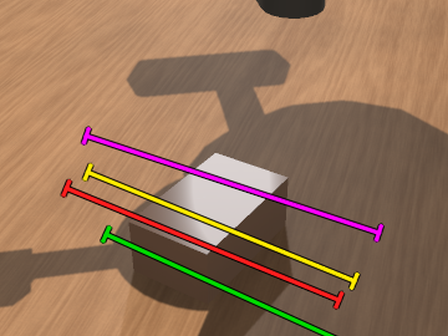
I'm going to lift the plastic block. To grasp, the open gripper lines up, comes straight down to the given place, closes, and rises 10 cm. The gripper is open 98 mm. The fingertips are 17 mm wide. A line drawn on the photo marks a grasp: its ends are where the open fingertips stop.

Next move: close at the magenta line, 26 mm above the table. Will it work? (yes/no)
no
